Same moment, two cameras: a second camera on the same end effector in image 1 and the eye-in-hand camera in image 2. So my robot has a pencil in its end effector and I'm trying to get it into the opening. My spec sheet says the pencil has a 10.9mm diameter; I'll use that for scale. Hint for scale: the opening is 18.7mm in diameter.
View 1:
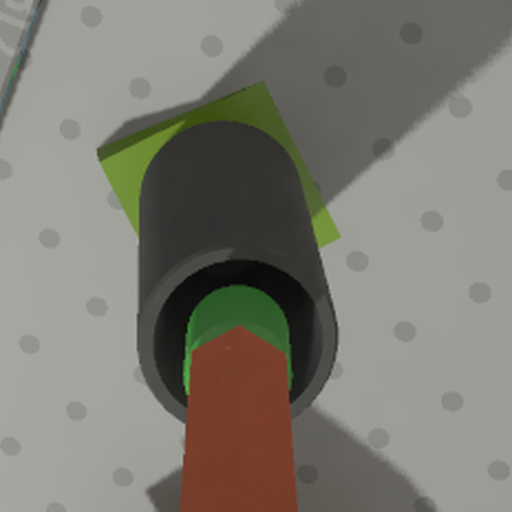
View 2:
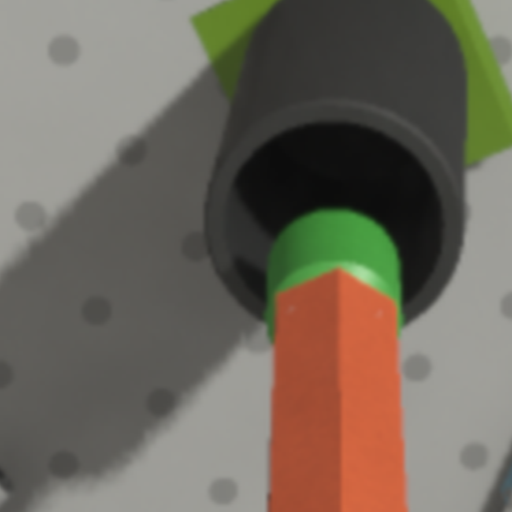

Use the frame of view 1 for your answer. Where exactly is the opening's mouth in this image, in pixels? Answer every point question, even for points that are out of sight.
(238,341)
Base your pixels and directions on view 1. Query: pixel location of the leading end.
(237,332)
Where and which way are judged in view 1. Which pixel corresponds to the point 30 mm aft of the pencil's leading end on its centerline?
(237,478)
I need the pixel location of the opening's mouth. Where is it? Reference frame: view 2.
(333,226)
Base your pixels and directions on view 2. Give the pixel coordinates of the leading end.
(333,263)
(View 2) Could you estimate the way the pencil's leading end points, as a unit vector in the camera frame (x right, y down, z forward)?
[0.01, -0.49, 0.87]
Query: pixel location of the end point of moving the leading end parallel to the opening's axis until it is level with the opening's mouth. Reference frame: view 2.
(334,252)
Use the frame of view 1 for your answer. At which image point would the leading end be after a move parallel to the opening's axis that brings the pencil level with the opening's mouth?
(236,321)
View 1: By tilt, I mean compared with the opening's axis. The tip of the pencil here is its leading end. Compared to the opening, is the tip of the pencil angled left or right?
Right.
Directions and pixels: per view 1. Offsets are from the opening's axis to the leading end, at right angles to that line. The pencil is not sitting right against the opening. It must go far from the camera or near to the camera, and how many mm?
Far from the camera, by 2.4 mm.
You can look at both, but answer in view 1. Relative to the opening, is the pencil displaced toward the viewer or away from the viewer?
Toward the viewer
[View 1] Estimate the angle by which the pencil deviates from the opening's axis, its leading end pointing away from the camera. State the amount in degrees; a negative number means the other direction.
5
